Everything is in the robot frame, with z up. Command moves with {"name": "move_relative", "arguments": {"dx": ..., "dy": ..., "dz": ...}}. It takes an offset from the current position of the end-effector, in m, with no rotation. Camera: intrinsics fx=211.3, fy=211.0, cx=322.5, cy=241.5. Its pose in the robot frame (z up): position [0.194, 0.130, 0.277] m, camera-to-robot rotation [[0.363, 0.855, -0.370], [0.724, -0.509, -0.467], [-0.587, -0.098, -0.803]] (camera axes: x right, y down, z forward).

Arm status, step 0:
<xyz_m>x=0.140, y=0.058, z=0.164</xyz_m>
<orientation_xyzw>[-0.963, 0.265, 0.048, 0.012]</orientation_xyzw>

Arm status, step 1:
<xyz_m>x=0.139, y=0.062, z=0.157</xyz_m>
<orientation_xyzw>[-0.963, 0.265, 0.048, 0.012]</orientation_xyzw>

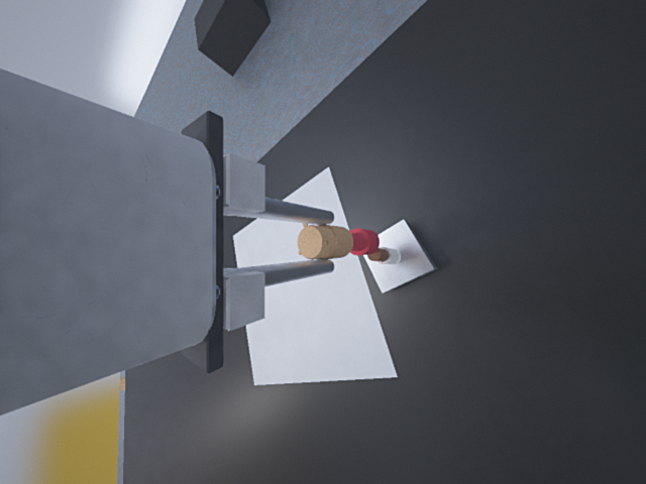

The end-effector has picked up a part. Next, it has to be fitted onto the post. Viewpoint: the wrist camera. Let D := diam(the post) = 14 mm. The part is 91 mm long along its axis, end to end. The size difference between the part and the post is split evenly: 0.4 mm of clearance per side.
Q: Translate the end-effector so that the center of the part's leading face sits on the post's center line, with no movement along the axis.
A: {"name": "move_relative", "arguments": {"dx": 0.013, "dy": -0.001, "dz": 0.000}}
